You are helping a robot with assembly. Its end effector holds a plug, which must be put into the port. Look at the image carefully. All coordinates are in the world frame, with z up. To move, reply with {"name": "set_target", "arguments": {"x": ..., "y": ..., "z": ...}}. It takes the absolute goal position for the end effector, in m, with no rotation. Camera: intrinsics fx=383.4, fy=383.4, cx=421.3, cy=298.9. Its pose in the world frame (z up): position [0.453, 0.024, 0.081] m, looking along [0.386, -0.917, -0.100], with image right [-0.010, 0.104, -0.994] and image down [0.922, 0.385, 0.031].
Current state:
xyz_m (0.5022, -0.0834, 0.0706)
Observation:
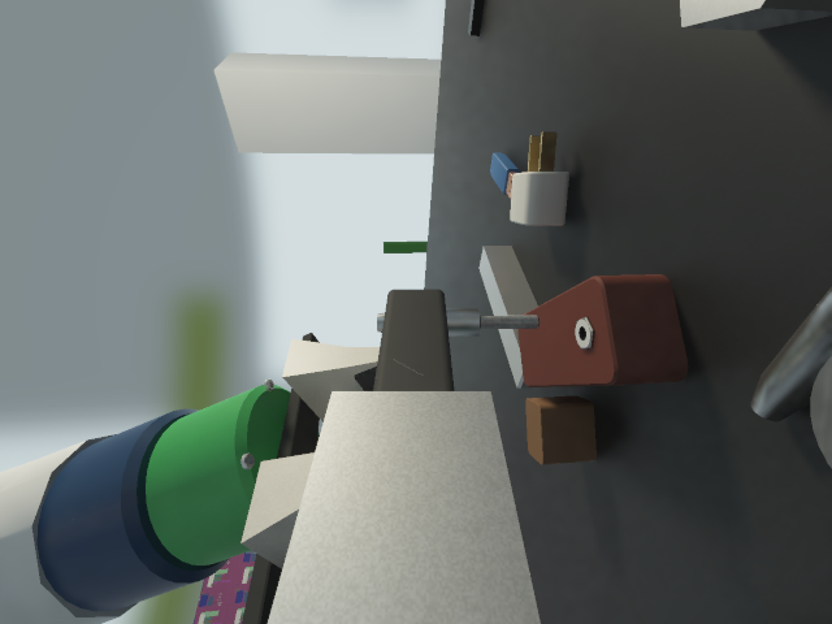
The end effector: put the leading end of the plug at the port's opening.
{"name": "set_target", "arguments": {"x": 0.5055, "y": -0.0813, "z": 0.0573}}
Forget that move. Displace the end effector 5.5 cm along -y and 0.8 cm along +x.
{"name": "set_target", "arguments": {"x": 0.5102, "y": -0.1384, "z": 0.0706}}
